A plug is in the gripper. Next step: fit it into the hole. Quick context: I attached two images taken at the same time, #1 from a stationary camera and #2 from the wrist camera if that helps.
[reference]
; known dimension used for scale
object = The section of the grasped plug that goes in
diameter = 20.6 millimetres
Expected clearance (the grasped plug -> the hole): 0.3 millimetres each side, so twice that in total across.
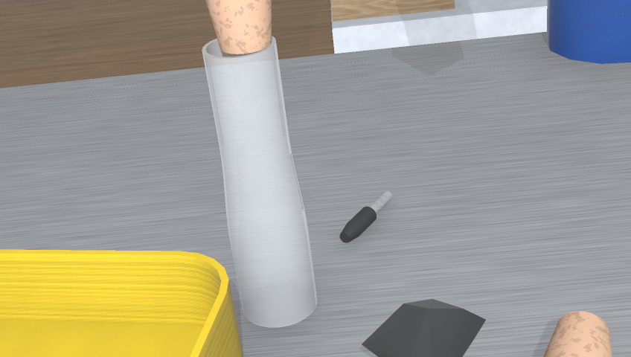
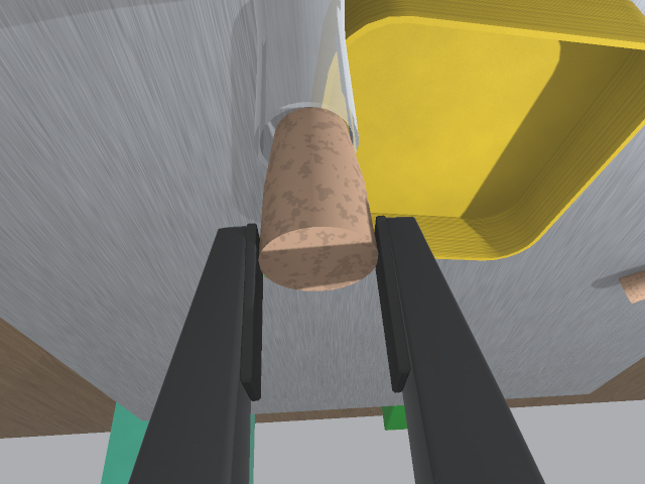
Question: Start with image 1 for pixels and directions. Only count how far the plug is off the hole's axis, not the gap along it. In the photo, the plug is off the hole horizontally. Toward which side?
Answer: The right side
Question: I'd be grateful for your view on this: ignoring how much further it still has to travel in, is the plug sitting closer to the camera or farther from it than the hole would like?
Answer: closer
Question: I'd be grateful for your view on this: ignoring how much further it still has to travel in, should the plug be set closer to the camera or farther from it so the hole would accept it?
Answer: farther
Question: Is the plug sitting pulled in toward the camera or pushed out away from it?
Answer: Pulled in toward the camera, 1.4 mm.
